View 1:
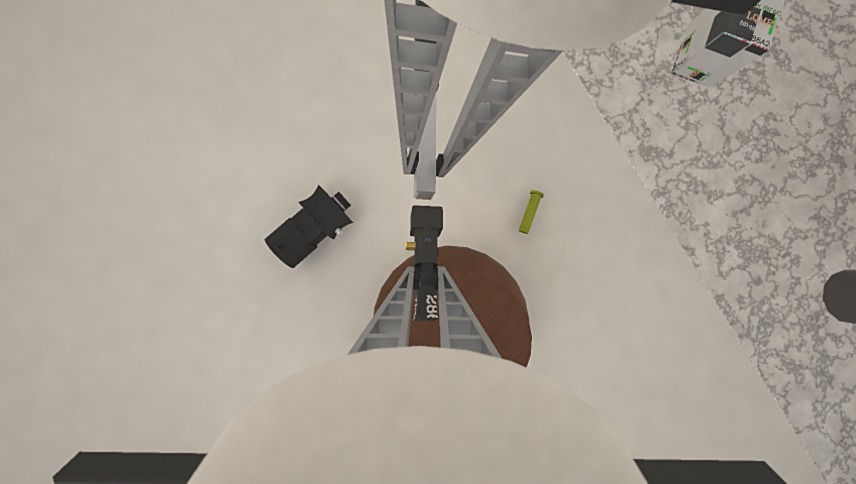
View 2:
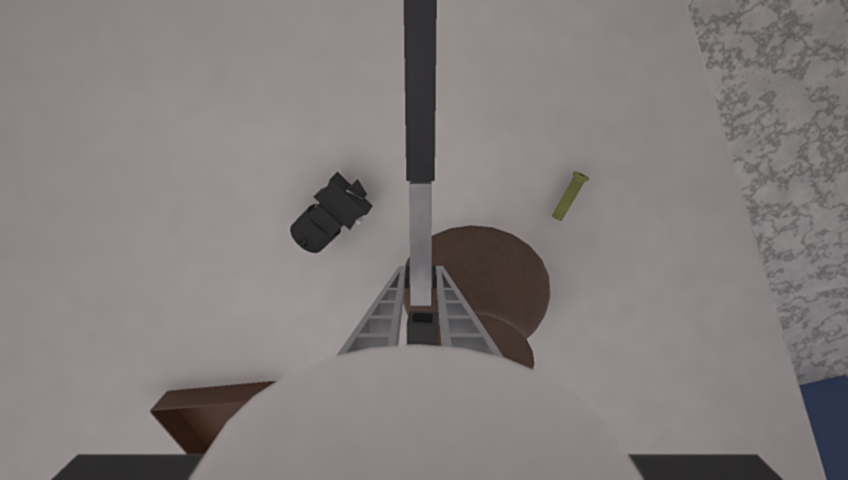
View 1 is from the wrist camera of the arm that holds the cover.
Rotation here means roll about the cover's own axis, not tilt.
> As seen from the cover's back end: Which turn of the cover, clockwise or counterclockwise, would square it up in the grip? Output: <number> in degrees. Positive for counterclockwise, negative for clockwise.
6

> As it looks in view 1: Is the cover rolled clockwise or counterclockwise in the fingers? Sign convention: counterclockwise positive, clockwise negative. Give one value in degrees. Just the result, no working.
-6

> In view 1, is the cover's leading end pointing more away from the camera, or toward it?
Away
